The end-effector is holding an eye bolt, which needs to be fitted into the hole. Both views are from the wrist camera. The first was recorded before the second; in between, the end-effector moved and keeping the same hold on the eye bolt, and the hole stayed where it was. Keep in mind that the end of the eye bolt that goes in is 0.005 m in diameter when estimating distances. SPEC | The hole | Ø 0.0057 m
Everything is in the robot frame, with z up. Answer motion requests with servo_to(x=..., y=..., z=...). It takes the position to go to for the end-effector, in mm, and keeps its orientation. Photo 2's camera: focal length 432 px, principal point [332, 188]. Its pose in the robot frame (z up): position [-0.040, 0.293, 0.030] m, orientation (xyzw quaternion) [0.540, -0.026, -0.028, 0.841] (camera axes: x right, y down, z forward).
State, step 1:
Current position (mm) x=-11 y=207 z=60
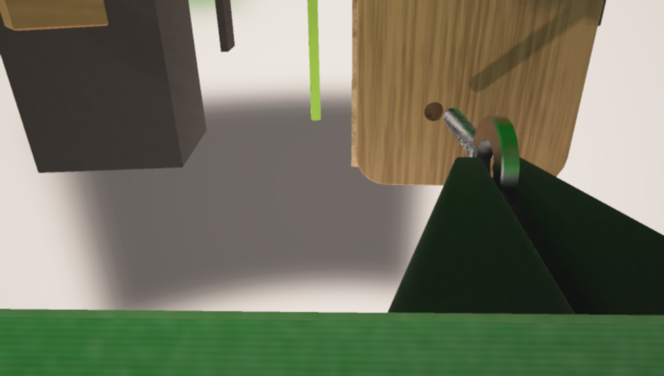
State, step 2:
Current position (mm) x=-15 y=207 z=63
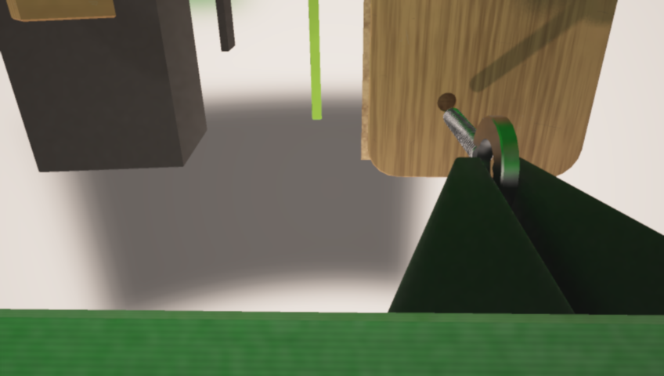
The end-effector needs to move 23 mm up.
servo_to(x=-15, y=207, z=86)
